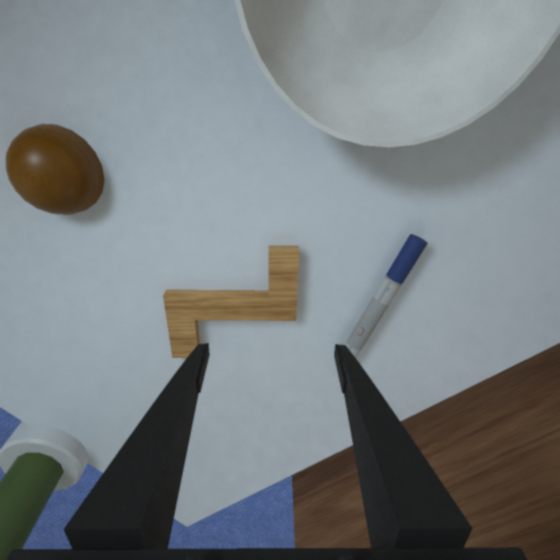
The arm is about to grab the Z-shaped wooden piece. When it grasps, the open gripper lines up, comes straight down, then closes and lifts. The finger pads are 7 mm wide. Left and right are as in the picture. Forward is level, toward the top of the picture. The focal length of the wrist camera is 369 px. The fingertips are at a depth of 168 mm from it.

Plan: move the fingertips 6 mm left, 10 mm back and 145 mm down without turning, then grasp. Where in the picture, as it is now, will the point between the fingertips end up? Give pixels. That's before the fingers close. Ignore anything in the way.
(266, 247)

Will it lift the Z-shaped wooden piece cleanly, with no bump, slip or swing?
No.

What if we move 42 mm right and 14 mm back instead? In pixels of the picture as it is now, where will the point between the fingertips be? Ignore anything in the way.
(361, 371)

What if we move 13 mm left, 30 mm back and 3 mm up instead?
(245, 402)

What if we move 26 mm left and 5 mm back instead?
(216, 357)

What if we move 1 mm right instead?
(274, 349)

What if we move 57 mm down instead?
(272, 288)

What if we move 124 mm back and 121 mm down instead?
(274, 374)

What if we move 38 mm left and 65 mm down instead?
(210, 282)
